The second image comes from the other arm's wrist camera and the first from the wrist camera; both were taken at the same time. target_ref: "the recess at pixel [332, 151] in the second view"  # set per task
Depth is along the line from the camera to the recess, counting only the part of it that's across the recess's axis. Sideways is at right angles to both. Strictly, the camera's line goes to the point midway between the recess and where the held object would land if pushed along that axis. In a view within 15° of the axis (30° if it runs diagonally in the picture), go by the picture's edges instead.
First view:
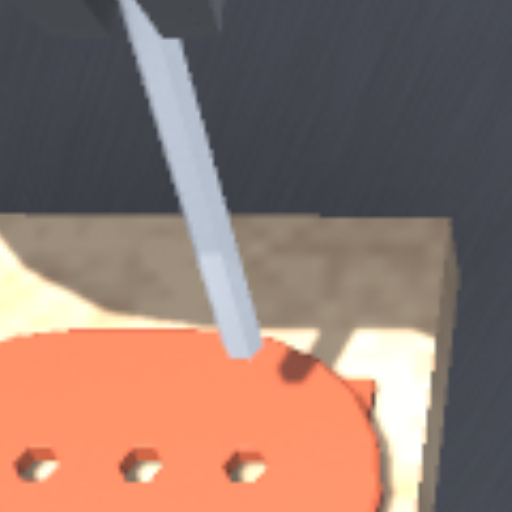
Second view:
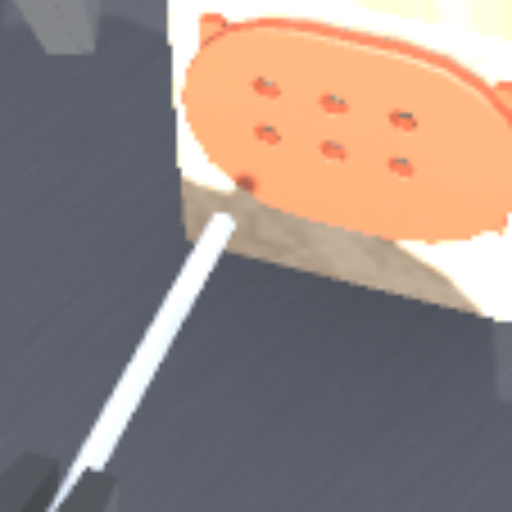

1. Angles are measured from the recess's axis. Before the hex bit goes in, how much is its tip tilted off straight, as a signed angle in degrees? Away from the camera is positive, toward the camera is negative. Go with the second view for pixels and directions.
+3°

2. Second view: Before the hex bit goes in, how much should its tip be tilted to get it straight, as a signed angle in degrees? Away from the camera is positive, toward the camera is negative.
-3°

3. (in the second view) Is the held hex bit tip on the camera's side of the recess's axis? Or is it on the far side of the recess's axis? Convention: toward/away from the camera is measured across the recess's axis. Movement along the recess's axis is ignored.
far side

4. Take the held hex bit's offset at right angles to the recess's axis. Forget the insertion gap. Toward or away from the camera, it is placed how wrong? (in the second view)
Too far away from the camera

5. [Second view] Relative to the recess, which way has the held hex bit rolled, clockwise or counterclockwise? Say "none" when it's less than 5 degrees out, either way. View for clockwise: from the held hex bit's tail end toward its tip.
none

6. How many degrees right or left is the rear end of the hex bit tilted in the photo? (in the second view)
3° left.

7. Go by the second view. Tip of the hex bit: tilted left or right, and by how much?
Right by 3°
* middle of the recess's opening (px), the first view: (140, 463)
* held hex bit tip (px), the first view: (243, 345)
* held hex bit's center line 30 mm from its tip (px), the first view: (171, 94)
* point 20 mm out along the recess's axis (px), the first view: (80, 309)
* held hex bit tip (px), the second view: (224, 220)
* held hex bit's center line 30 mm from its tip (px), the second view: (116, 413)
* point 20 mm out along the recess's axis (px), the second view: (275, 279)
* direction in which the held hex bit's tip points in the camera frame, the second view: [0.28, -0.66, 0.70]
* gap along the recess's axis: 11.0 mm
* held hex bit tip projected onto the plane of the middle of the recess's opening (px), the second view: (256, 153)
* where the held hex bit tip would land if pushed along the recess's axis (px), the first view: (267, 427)
